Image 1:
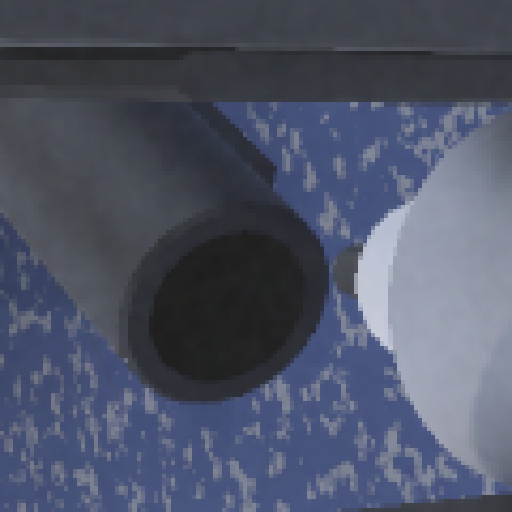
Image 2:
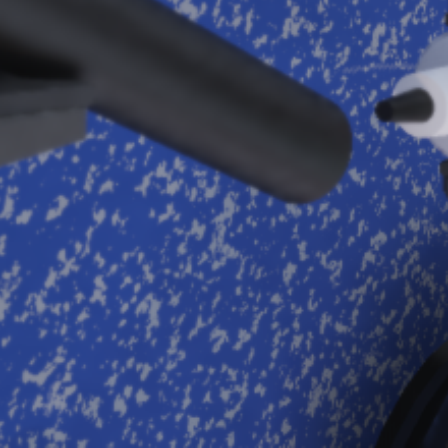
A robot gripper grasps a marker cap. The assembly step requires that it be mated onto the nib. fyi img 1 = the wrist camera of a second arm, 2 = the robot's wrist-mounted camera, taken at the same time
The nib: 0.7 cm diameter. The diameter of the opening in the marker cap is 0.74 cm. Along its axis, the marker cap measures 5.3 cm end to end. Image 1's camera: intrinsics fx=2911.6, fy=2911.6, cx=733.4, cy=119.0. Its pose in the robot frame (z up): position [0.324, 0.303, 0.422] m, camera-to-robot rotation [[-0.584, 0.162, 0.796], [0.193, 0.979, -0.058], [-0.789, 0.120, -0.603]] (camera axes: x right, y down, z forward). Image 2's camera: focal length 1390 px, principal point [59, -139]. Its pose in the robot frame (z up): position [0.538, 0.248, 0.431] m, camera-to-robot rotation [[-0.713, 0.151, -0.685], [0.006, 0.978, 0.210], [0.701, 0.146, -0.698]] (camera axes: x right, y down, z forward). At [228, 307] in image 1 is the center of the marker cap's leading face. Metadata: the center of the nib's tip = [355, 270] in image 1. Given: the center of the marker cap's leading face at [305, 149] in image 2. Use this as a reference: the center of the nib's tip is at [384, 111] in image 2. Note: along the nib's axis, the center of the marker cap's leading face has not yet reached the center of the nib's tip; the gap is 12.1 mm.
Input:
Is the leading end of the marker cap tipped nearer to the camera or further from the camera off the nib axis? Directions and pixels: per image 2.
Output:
Further
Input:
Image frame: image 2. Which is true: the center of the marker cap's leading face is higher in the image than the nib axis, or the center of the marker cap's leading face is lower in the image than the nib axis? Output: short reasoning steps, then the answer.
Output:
Leading end at [305, 149], nib at [384, 111]
Gap along the axis ≈ 12.1 mm
Pushed straight on, it lands at [381, 135]
Its miss has a component of 23.0 px toward the bottom of the picture
Scale that way ≈ 10.71 px/mm
Offset = 23.0 / 10.71 = 2.1 mm
So: Lower
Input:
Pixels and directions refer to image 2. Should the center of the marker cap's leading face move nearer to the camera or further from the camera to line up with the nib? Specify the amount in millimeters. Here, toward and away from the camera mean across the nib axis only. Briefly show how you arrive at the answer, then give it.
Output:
Image 2: leading end at [305, 149], nib at [384, 111]
Image 1: leading end at [228, 307], nib at [355, 270]
Let g be the gap along the axis, d the offset away from image 2's camera, and s the offset downward in image 2
s ≈ 2.2 mm
In image 2 it looks 7.5 mm out along the axis: 0.57 g + 0.82 d - 0.01 s = 7.5
In image 1 it looks 5.3 mm out along the axis: 0.47 g - 0.87 d + 0.15 s = 5.3
Solving: g = 12.0 mm, d = 0.8 mm
So: 0.8 mm nearer
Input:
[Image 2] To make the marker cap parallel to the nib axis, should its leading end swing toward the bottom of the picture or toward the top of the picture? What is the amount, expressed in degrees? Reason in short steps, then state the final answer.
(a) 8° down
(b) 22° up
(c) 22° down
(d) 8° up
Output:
Leading end at [305, 149]
30 mm back along its center line: [93, 39]
If it were straight, that would be at [62, 195]
The difference has a component of 147.9 px toward the top of the picture
At about 13.42 px/mm, that's 147.9 / 13.42 = 11.0 mm
Its rear end leans asin(11.0 / 30) = 22° that way, so its leading end points toward the bottom of the picture
So: b
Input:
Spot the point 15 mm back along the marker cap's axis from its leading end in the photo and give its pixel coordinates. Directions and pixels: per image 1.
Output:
[101, 166]
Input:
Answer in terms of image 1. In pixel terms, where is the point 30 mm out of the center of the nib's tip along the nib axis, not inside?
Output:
[67, 235]
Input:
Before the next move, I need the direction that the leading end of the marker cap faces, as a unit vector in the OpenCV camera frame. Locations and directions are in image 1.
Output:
[0.54, 0.40, -0.74]
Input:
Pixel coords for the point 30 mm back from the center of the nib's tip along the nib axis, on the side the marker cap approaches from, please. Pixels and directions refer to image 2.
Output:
[173, 147]
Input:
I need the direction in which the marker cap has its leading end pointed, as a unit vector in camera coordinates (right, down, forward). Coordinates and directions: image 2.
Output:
[0.65, 0.41, 0.64]
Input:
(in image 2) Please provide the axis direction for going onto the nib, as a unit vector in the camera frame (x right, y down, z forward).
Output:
[0.73, 0.03, 0.68]
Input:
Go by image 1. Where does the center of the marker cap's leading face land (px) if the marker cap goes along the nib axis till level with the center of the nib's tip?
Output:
[357, 327]
